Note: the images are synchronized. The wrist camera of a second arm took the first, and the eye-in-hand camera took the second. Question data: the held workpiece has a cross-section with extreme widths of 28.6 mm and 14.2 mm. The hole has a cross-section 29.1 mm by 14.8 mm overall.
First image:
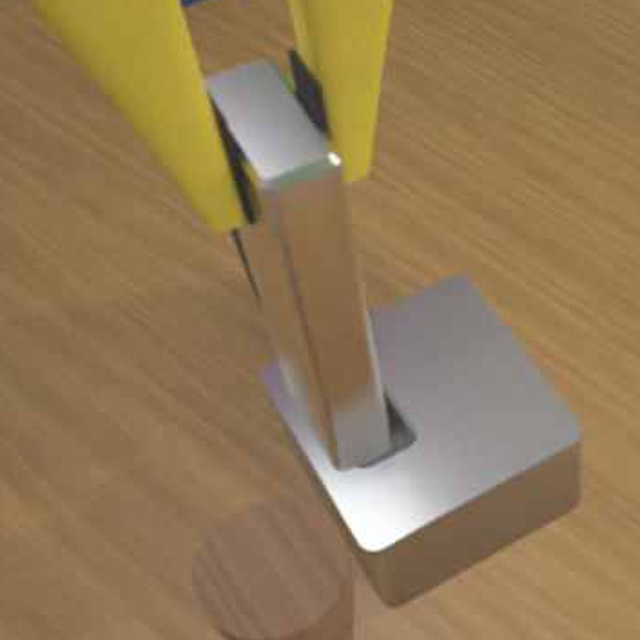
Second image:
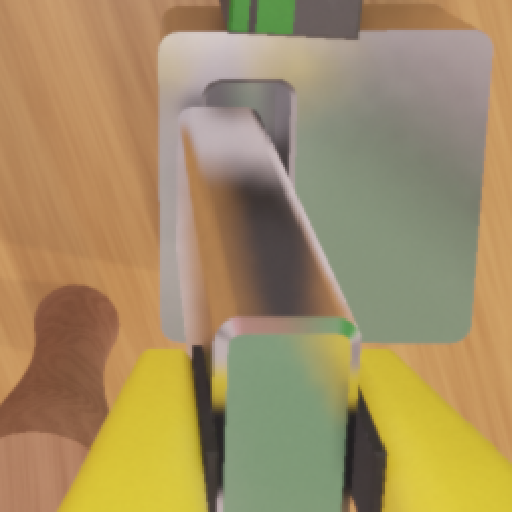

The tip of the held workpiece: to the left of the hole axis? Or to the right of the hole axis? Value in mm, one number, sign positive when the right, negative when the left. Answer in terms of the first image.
-4.9

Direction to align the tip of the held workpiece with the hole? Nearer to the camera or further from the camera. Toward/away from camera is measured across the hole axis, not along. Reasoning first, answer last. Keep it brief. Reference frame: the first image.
The first image: tip at [339, 418], hole at [359, 408]
The second image: tip at [217, 184], hole at [248, 163]
Let g be the gap along the axis, d the offset away from the first image's camera, and s the offset to the right in the first image
s ≈ -4.9 mm
In the first image it looks -0.9 mm out along the axis: 0.57 g + 0.82 d + 0.01 s = -0.9
In the second image it looks 2.4 mm out along the axis: 0.29 g - 0.86 d + 0.41 s = 2.4
Solving: g = 4.0 mm, d = -3.8 mm
So: further

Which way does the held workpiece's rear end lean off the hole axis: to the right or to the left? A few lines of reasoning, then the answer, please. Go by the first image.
Tip at [339, 418]
50 mm back along its center line: [303, 270]
If it were straight, that would be at [291, 273]
The difference has a component of 11.6 px to the right
At about 5.4 px/mm, that's 11.6 / 5.4 = 2.1 mm
Its rear end leans asin(2.1 / 50) = 2° that way, so its tip points to the left
So: right
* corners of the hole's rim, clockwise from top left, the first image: [303, 379], [359, 352], [417, 439], [359, 468]
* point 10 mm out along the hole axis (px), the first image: [352, 384]
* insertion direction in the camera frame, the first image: [0.01, 0.49, 0.87]
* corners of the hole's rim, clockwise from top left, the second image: [206, 84], [292, 83], [288, 240], [206, 240]
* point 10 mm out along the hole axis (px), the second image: [252, 180]
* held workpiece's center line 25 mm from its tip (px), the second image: [229, 234]
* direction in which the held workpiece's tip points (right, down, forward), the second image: [0.00, -0.28, 0.96]
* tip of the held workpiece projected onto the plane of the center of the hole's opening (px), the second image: [216, 177]
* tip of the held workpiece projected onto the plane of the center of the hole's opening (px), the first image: [342, 427]
